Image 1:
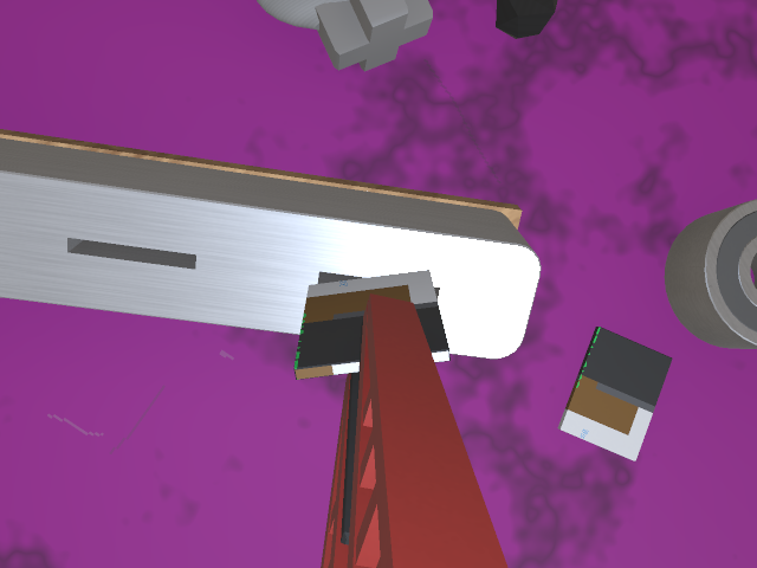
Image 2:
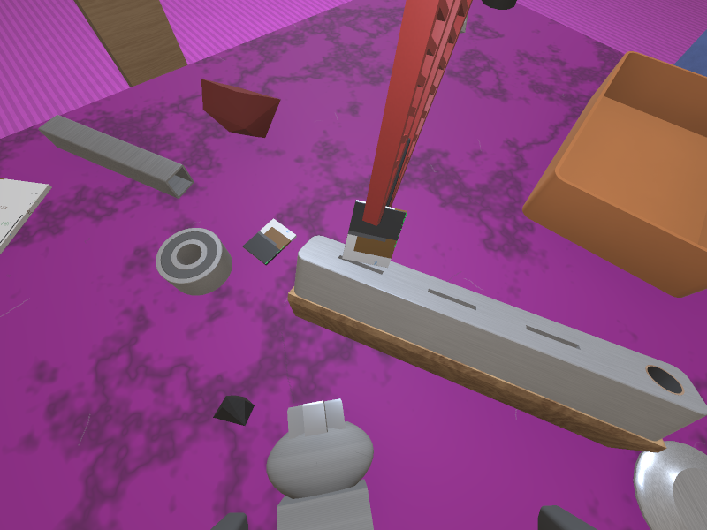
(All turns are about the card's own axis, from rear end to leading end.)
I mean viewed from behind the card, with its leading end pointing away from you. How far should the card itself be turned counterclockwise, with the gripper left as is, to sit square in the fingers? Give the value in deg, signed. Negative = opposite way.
-21
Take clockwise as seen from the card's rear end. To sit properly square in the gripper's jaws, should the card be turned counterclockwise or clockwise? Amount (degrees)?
21° clockwise
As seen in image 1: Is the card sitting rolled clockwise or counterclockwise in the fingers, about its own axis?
counterclockwise
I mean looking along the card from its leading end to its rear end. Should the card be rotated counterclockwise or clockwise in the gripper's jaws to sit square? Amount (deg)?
21° counterclockwise
